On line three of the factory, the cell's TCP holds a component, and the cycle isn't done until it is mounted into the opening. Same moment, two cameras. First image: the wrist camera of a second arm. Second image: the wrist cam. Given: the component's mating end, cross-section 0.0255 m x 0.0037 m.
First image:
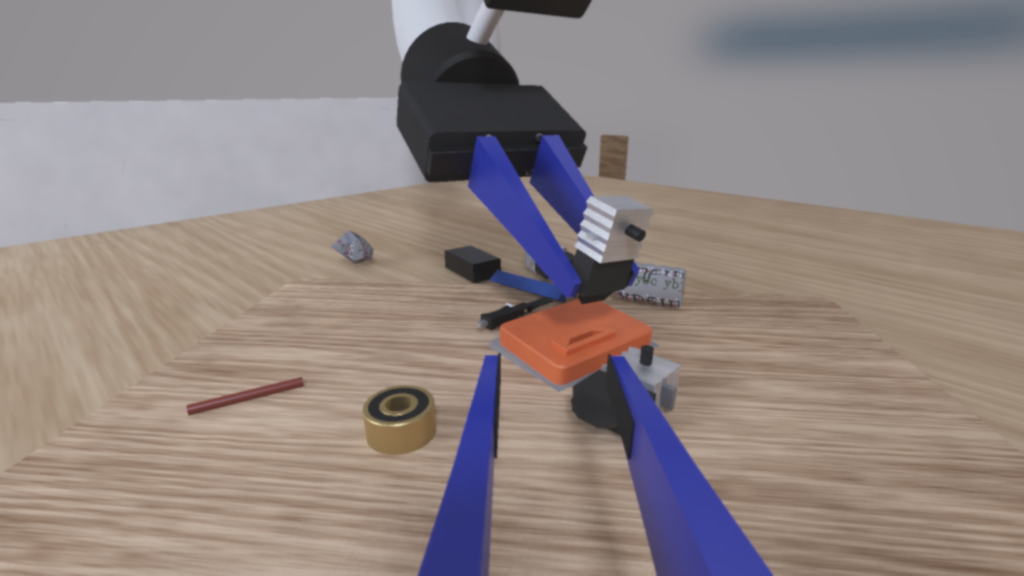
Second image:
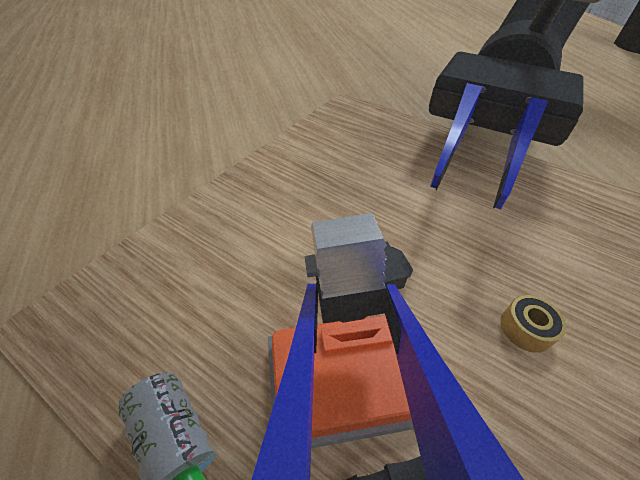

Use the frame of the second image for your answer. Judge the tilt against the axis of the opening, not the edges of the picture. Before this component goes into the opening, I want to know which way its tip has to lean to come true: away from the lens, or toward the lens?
Away from the lens
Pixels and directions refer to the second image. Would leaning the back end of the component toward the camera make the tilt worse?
No
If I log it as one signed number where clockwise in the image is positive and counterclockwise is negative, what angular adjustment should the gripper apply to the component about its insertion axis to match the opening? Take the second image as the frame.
-2°
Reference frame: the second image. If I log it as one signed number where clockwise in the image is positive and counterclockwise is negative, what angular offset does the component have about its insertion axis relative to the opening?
2°
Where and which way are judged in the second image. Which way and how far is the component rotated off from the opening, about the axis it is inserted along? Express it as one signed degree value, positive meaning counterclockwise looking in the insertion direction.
-2°
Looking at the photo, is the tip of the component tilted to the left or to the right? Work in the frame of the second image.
To the right.
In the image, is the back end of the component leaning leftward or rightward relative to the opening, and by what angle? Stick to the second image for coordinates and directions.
Leftward, 8°
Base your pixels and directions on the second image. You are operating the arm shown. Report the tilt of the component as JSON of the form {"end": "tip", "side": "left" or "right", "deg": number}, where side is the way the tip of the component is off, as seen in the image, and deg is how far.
{"end": "tip", "side": "right", "deg": 8}
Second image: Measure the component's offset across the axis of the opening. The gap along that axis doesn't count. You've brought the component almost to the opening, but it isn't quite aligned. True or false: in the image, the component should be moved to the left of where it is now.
False
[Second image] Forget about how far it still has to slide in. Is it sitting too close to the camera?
Yes
